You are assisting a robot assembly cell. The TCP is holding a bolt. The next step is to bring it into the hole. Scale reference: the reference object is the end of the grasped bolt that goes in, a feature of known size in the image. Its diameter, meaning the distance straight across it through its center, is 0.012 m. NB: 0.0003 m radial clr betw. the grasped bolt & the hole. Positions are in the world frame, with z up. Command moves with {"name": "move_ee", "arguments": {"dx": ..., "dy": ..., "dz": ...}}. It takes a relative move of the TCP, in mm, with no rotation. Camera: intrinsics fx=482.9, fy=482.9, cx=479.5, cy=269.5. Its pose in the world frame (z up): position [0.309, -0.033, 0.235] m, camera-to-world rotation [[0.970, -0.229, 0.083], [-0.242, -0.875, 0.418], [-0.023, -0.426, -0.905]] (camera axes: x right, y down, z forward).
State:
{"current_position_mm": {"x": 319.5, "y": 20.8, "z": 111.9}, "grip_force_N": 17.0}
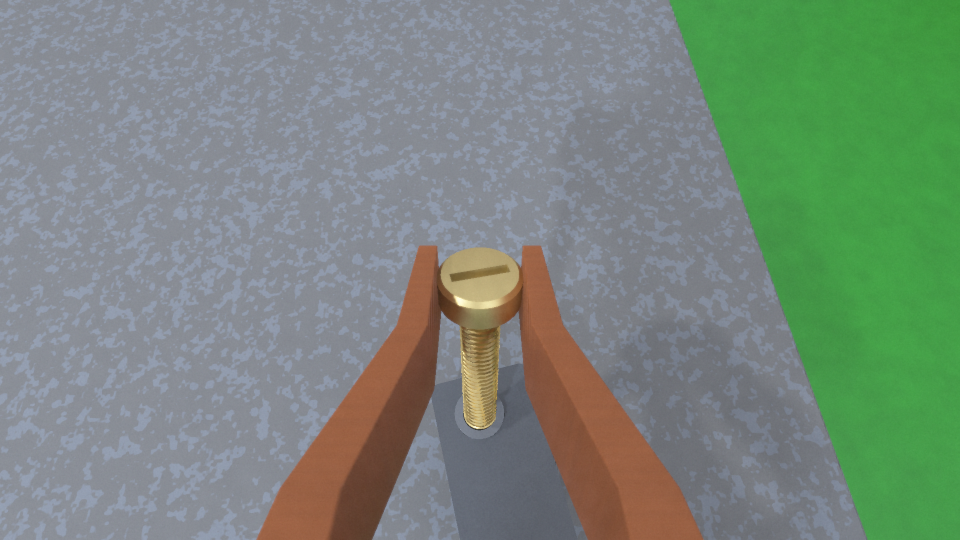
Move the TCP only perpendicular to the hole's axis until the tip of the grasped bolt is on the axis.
{"name": "move_ee", "arguments": {"dx": 0.1, "dy": 1.8, "dz": 0.0}}
